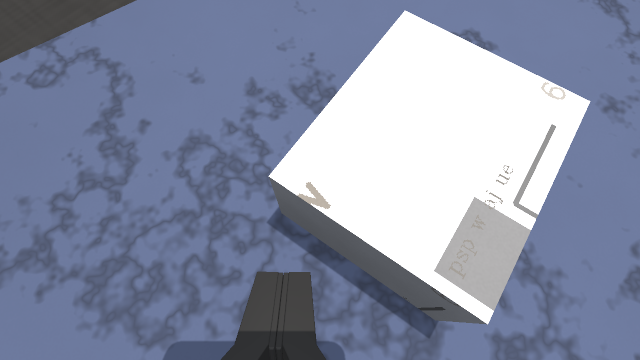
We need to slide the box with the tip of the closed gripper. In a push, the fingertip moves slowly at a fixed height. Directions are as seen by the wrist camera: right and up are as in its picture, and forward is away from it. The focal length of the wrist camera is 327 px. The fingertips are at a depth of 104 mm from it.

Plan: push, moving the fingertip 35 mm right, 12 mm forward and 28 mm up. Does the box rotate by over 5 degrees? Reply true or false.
false

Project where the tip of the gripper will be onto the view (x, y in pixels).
(386, 194)

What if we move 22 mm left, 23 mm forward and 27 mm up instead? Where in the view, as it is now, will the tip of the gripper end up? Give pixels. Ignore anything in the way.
(235, 196)
